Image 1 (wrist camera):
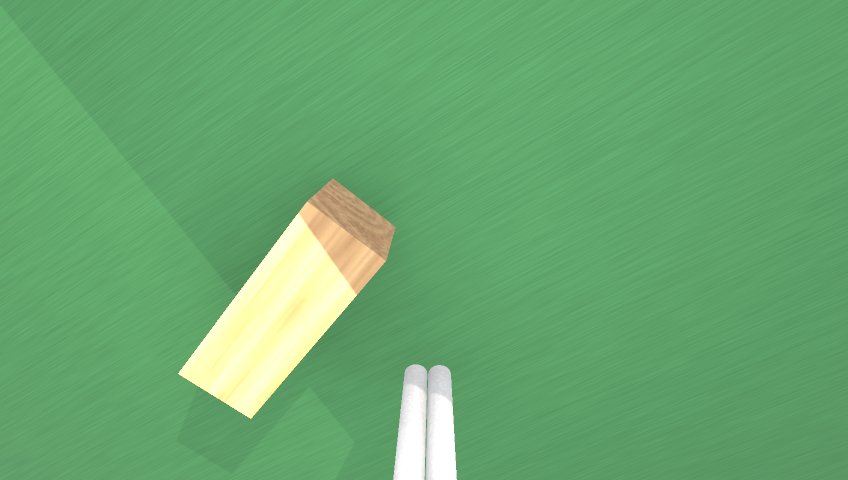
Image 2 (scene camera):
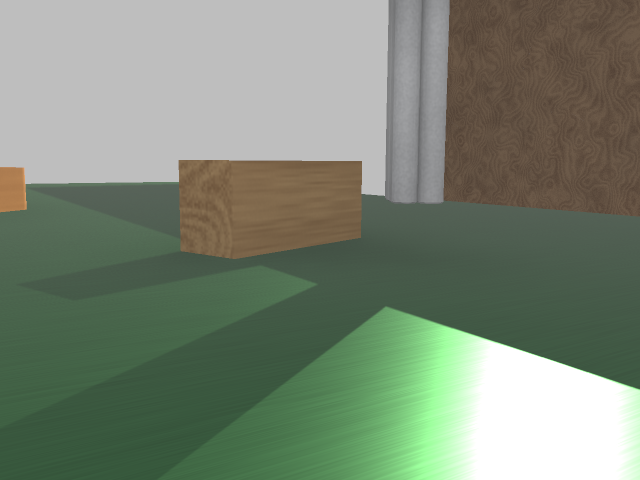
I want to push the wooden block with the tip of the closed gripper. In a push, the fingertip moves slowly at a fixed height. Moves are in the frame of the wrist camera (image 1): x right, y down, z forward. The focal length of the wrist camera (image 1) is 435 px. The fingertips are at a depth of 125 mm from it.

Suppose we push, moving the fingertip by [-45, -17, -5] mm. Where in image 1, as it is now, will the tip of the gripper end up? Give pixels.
[264, 340]

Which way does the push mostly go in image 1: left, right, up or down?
left

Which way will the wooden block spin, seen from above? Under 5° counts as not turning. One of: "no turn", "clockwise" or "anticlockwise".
clockwise

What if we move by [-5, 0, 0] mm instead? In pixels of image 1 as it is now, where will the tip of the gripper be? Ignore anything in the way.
[410, 394]
